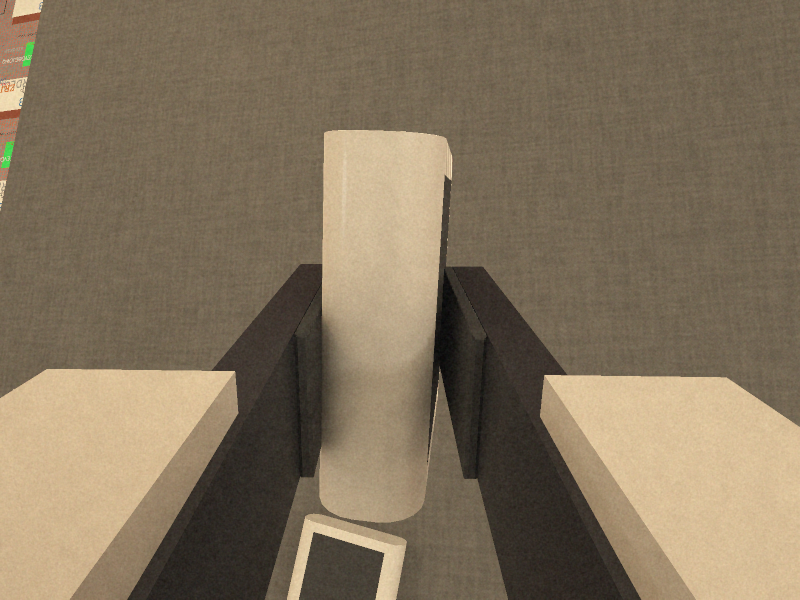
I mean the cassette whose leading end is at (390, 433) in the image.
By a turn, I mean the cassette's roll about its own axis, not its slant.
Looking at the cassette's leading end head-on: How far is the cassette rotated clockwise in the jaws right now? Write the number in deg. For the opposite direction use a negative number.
-8
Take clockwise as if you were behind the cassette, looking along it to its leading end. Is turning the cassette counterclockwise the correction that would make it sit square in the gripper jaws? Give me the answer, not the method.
yes
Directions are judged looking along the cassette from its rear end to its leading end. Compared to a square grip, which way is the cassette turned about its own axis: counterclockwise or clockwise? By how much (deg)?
clockwise, 8°
